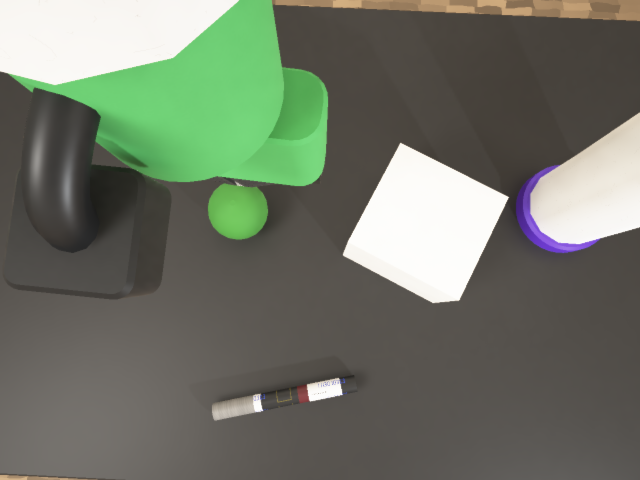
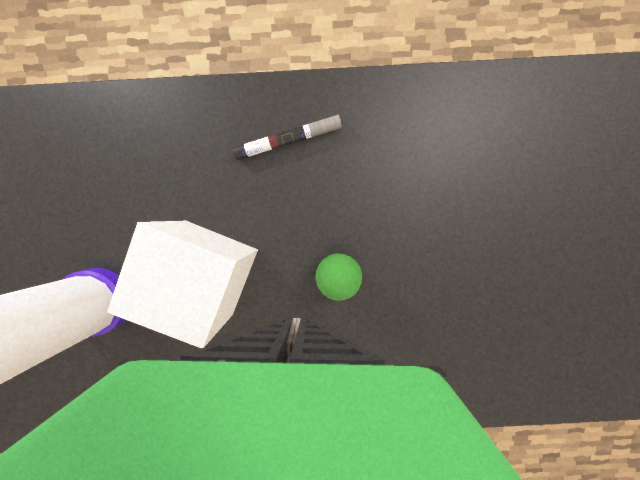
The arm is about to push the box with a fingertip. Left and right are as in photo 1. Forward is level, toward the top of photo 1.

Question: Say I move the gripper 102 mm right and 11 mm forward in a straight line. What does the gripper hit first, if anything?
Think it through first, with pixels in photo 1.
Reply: Path of the gripper's tip: (241, 181) to (411, 163)
Height above the table: 209 mm to 209 mm
Nothing is in the way.
Answer: Nothing
